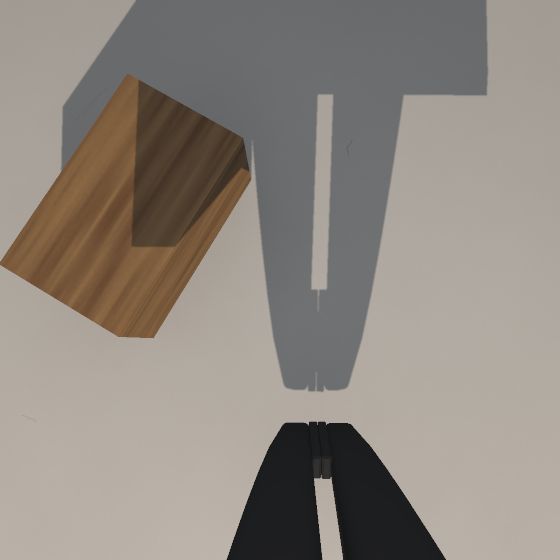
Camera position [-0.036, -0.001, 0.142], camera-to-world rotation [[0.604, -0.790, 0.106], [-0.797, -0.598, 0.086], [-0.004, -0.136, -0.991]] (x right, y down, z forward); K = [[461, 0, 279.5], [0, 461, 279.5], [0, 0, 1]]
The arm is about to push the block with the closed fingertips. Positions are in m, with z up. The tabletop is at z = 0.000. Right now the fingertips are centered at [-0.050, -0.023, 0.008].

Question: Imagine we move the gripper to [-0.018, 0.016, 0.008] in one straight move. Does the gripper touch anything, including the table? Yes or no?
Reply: No

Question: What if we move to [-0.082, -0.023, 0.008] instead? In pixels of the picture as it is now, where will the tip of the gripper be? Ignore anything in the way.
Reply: [245, 529]

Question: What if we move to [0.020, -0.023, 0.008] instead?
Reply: [457, 236]
